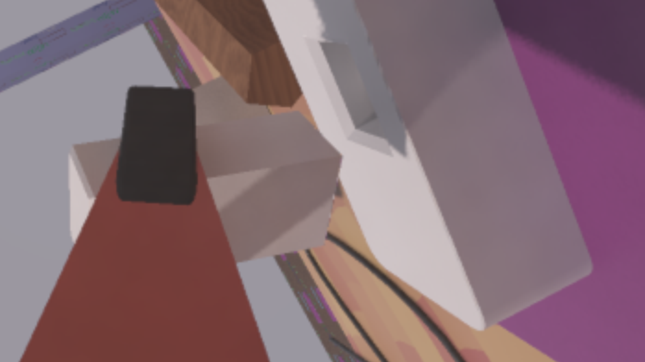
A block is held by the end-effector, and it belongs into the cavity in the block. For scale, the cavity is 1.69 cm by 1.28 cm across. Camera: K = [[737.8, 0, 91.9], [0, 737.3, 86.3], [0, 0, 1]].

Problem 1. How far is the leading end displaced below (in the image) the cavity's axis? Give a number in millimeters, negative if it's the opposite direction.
9.1
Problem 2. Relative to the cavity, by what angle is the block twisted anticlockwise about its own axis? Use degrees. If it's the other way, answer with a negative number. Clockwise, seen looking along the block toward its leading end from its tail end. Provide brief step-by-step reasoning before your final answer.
Across its leading end, its midline runs from [307, 215] to [322, 135]
Matched to the cavity, that would run from [319, 225] to [310, 127]
So it's rolled about 25° clockwise
=> -25
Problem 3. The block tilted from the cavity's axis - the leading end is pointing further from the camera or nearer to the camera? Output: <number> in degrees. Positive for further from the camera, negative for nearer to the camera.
13
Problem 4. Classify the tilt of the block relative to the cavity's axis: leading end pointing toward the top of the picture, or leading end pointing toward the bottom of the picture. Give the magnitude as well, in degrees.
down, 15 degrees
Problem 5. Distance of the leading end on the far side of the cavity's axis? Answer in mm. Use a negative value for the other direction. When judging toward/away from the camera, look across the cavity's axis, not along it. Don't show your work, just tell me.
-9.0
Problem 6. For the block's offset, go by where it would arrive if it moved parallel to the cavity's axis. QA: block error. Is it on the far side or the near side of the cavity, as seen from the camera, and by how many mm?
Near side, 9.0 mm
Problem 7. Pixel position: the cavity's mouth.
[346, 93]
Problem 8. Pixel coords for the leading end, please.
[315, 176]
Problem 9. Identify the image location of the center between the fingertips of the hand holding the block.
[156, 177]
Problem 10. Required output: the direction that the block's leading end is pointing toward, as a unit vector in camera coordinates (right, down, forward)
[0.97, -0.13, 0.22]
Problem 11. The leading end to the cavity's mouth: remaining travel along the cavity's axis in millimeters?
13.7 mm
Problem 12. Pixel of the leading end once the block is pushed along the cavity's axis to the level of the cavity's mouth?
[395, 135]
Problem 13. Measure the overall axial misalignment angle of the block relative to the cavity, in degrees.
20 degrees
